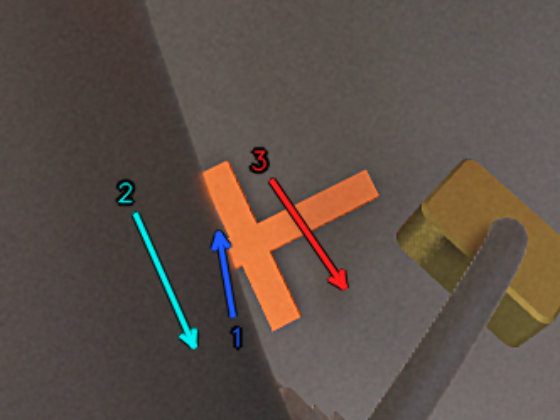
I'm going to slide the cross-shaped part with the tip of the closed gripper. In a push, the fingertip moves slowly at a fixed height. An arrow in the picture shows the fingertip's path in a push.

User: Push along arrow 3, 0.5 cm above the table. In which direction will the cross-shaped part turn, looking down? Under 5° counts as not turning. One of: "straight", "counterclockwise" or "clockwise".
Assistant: clockwise
